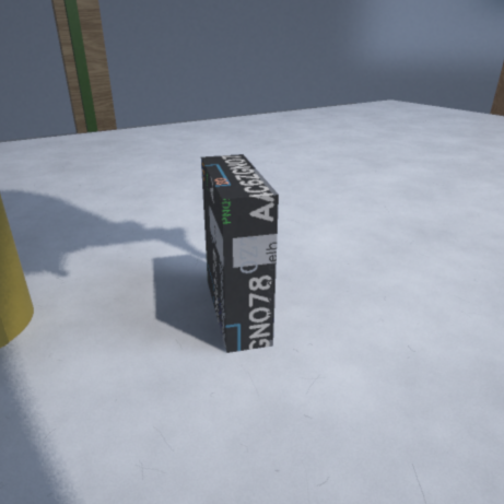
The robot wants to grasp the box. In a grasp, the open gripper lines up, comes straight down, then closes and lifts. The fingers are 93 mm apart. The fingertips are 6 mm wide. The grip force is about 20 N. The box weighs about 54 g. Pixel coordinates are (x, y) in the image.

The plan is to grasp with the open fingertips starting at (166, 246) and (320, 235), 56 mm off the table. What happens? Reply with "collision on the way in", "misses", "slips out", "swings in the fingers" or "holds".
holds
